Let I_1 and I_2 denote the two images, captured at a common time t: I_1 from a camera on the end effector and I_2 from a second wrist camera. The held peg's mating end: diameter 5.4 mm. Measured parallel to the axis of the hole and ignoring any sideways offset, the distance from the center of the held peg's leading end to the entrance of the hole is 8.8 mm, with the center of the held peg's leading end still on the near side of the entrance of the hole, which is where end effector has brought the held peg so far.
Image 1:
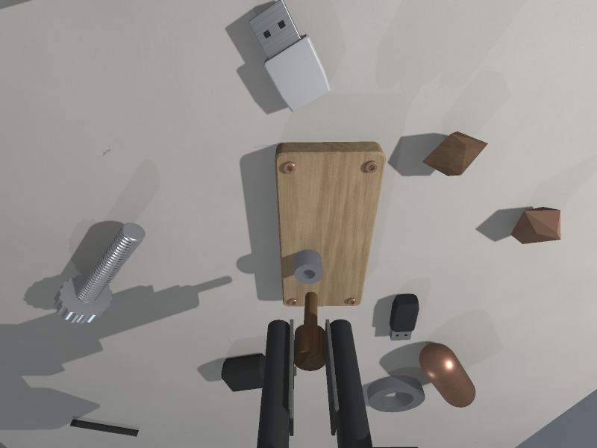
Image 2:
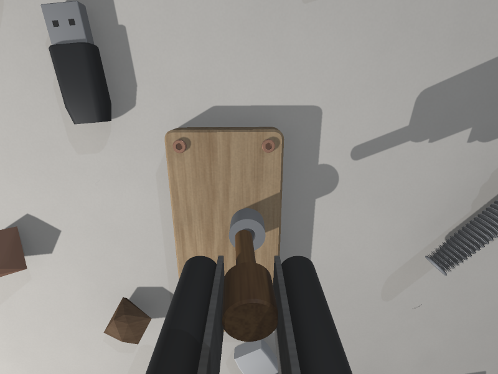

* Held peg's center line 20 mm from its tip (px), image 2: (247, 283)
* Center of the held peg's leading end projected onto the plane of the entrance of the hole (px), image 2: (244, 224)
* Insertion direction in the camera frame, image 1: [-0.01, -0.60, 0.80]

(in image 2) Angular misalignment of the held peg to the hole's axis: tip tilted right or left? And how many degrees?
4° left

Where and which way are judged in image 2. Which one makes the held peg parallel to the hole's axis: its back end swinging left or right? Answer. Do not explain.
Left
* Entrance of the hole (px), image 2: (247, 235)
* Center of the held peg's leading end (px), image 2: (243, 237)
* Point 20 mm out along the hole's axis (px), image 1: (310, 311)
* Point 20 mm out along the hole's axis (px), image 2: (246, 270)

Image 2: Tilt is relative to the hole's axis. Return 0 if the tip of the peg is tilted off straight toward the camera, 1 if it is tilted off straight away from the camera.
0

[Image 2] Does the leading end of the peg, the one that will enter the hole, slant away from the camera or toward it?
toward
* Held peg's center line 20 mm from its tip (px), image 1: (310, 334)
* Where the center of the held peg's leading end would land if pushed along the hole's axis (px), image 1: (310, 281)
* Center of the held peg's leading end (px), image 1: (311, 296)

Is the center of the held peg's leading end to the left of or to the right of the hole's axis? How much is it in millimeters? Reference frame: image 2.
1 mm left

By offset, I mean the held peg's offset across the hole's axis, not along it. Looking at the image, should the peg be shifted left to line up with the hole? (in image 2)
No

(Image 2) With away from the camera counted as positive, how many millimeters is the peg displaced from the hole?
-4 mm

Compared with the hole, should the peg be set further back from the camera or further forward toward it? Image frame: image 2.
Further back
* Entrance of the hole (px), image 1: (308, 274)
